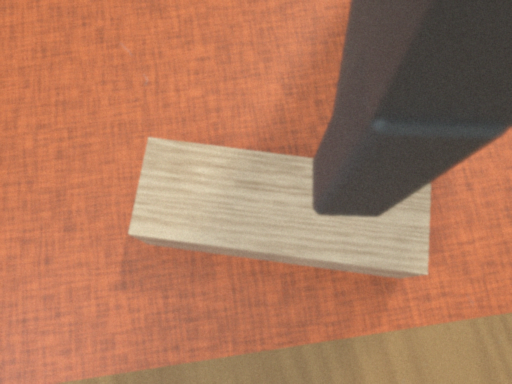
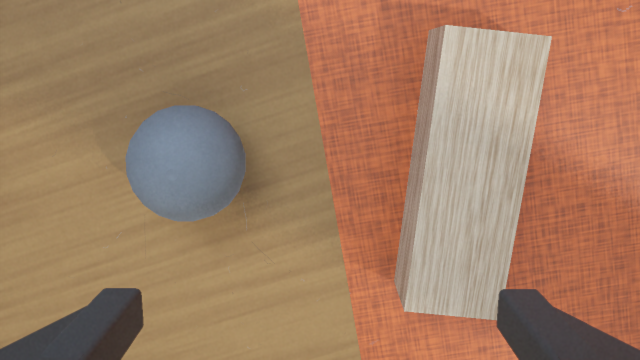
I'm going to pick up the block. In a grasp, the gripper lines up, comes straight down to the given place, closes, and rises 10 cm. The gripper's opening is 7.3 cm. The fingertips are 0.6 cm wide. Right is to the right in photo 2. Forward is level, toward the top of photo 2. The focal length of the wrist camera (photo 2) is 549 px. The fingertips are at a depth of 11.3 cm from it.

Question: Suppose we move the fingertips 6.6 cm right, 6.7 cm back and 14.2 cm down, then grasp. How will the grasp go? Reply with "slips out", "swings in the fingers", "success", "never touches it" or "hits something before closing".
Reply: slips out

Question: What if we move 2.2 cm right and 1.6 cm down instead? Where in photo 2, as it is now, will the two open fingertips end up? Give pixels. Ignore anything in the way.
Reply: (257, 279) and (568, 279)

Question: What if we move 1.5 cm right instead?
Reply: (214, 308) and (568, 308)
